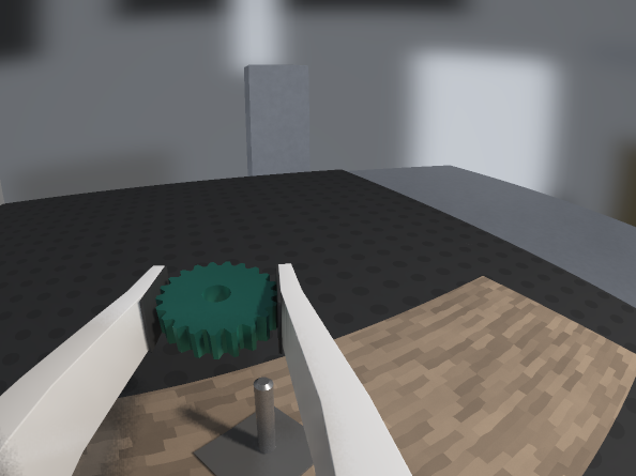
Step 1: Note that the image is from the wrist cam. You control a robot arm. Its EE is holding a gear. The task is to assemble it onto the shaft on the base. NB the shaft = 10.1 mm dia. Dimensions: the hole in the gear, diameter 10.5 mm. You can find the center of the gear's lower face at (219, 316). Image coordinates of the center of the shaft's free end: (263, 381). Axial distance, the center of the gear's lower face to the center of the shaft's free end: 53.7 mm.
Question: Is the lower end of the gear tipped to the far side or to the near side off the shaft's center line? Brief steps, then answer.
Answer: Lower end at (219, 316)
10 mm back along its center line: (216, 295)
If it were straight, that would be at (217, 294)
The difference has a component of 1.3 px to the near side
At about 1.39 px/mm, that's 1.3 / 1.39 = 0.9 mm
Its back end leans asin(0.9 / 10) = 5° that way, so its lower end points to the far side
Answer: far side

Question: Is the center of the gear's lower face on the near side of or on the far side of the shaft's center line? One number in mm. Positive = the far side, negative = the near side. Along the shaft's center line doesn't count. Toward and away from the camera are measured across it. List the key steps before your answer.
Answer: Lower end at (219, 316), shaft at (263, 381)
Gap along the axis ≈ 53.7 mm
Pushed straight on, it lands at (231, 409)
Its miss has a component of 26.0 px to the near side
Scale that way ≈ 1.46 px/mm
Offset = 26.0 / 1.46 = 17.8 mm
Answer: -17.8

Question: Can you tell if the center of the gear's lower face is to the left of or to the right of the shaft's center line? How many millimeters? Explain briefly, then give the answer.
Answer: Lower end at (219, 316), shaft at (263, 381)
Gap along the axis ≈ 53.7 mm
Pushed straight on, it lands at (231, 409)
Its miss has a component of 34.1 px left
Scale that way ≈ 2.09 px/mm
Offset = 34.1 / 2.09 = 16.3 mm
Answer: 16.3 mm left

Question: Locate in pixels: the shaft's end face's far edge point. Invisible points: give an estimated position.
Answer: (262, 377)

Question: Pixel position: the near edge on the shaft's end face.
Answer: (263, 385)

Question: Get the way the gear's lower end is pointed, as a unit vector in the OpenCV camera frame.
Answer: [0.02, 0.92, 0.40]

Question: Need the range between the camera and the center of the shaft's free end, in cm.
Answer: 18.4 cm

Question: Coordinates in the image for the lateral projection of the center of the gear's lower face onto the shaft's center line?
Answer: (258, 290)
